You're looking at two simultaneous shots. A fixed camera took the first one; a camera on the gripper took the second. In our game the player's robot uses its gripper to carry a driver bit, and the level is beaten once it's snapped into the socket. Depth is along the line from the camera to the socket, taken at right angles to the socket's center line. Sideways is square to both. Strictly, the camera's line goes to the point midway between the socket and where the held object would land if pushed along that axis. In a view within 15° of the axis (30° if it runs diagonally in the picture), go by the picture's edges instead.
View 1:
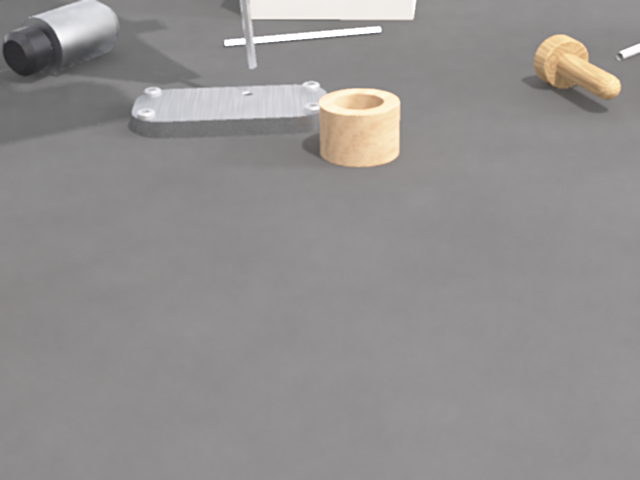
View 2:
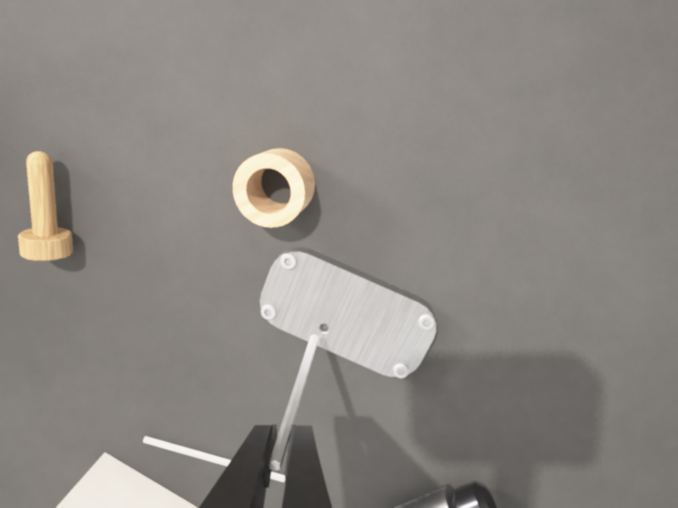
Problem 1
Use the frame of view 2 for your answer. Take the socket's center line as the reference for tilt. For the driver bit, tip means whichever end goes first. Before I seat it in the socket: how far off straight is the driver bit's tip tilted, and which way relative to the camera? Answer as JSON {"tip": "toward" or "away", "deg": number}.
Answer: {"tip": "away", "deg": 2}

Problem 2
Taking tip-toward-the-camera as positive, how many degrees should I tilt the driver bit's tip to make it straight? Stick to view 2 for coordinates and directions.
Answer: 2 degrees

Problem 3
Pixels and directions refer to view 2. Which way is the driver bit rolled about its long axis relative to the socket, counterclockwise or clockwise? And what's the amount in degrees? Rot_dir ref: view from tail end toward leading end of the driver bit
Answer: Unclear from this view: somewhere between 3 deg counterclockwise and 35 deg counterclockwise. A closer look or another angle would help.

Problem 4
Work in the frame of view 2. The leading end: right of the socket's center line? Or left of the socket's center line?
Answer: left

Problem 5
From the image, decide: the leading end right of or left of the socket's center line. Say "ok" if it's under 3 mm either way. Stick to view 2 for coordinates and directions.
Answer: ok

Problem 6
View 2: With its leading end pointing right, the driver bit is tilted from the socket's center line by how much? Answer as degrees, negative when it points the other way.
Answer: -3

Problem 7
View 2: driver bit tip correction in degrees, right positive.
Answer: 3
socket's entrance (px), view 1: (248, 93)
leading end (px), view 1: (252, 67)
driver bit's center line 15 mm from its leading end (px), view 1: (247, 26)
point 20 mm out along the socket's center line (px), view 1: (245, 39)
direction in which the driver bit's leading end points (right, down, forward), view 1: [0.08, 0.88, 0.47]
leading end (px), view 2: (314, 337)
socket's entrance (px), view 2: (323, 328)
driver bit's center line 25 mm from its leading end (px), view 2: (303, 372)
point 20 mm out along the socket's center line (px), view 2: (313, 353)
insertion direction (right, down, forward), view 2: [0.16, -0.30, 0.94]
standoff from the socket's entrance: 9.6 mm
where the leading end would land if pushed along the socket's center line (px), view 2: (319, 326)
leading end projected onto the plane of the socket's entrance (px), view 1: (253, 93)
